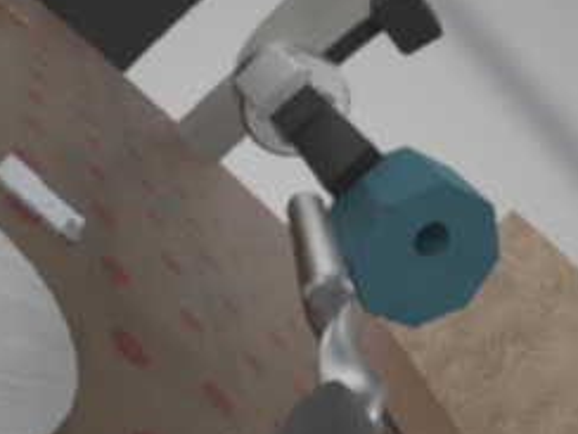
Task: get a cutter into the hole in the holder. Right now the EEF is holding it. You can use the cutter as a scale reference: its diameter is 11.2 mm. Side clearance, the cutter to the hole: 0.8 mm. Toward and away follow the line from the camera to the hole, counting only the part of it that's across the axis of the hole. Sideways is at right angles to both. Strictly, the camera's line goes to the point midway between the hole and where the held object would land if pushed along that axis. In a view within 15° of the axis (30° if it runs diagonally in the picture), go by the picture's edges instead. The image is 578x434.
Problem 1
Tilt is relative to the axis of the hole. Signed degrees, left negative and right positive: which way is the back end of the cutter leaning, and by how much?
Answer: -4°

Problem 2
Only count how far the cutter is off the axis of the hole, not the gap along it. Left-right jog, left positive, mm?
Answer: -25 mm

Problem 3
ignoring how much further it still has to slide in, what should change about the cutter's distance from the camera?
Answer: make it farther

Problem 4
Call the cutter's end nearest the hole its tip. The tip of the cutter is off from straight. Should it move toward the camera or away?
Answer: toward

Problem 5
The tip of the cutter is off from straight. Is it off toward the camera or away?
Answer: away

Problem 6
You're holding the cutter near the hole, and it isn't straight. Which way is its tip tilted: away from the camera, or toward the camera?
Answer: away
